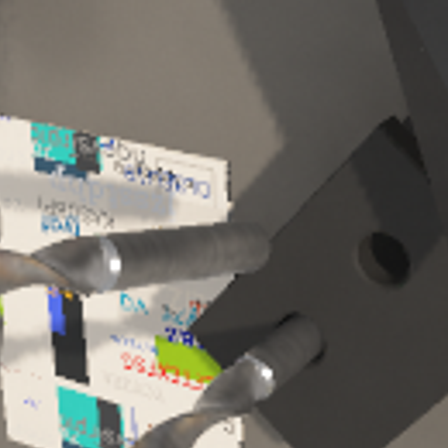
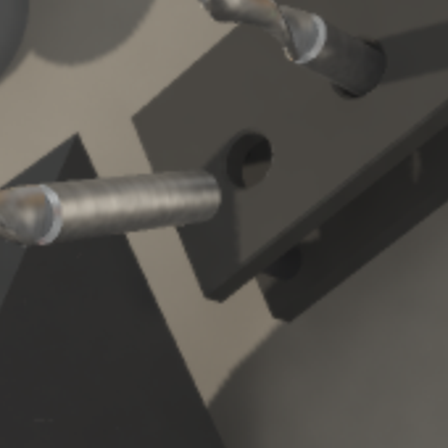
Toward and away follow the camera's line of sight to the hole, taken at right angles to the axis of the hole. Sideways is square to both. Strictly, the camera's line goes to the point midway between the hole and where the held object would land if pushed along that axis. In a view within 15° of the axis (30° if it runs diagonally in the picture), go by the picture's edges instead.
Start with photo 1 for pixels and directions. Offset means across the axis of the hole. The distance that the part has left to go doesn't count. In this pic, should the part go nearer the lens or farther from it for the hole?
Nearer

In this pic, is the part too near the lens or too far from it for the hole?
Too far

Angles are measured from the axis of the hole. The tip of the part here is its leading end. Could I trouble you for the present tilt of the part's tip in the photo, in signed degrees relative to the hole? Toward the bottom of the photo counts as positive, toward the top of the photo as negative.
+16.2°

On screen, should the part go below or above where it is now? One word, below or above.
below

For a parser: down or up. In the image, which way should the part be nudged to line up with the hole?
down

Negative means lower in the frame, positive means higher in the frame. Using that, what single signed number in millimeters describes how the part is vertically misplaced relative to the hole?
+11.1 mm
